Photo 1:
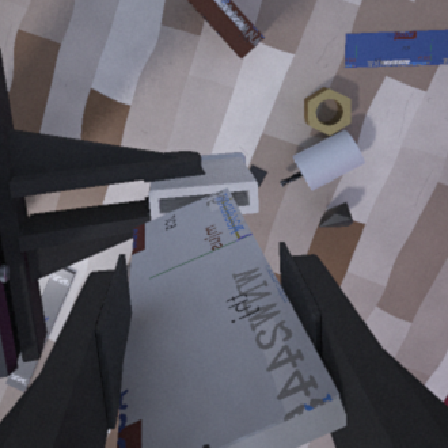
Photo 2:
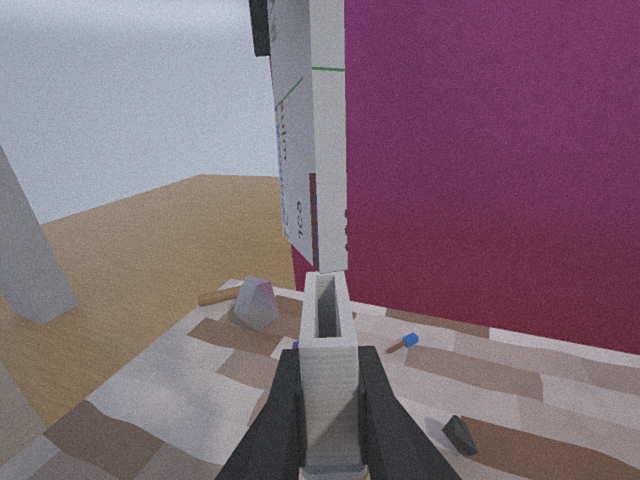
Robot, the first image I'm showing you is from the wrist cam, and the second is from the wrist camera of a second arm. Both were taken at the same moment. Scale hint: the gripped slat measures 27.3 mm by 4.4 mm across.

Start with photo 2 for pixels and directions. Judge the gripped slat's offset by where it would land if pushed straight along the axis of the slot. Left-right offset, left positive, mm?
3 mm
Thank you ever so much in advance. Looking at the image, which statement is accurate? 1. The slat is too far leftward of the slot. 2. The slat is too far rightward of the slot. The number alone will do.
1
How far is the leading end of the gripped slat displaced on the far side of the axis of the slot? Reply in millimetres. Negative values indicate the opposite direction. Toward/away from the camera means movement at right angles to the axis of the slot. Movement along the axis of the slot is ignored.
-7
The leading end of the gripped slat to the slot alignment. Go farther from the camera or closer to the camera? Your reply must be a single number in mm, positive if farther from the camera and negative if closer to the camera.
7
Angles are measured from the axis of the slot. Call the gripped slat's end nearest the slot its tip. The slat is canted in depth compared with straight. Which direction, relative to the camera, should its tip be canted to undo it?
Away from the camera
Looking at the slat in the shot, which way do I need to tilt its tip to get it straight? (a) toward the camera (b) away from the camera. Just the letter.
b
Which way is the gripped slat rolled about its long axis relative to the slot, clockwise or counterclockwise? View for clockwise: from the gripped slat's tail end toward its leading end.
Counterclockwise
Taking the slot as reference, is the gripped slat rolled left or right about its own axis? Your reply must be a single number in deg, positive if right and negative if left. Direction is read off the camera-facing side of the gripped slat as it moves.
18
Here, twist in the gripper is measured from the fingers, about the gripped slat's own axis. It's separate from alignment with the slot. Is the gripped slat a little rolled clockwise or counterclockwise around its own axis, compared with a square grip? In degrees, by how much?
Counterclockwise, 18°
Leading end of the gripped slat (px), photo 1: (183, 214)
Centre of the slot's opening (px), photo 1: (204, 202)
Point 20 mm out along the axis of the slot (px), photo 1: (211, 231)
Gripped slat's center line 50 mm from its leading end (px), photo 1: (212, 353)
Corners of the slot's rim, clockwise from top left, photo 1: (158, 198), (249, 190), (250, 205), (159, 214)
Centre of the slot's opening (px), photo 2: (326, 300)
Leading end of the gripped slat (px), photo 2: (308, 249)
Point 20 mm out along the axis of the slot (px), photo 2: (322, 212)
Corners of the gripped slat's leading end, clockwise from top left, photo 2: (283, 235), (301, 233), (347, 270), (319, 274)
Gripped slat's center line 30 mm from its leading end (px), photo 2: (300, 74)
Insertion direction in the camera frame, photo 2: [0.05, 0.96, 0.29]
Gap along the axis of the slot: 14 mm
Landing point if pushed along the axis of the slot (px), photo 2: (312, 316)
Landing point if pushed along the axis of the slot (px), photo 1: (182, 195)
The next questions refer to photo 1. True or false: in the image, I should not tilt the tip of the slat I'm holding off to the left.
True
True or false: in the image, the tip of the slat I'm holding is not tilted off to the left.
False
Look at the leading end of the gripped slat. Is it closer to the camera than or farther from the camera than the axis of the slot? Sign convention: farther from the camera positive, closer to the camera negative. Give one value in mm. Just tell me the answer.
-3
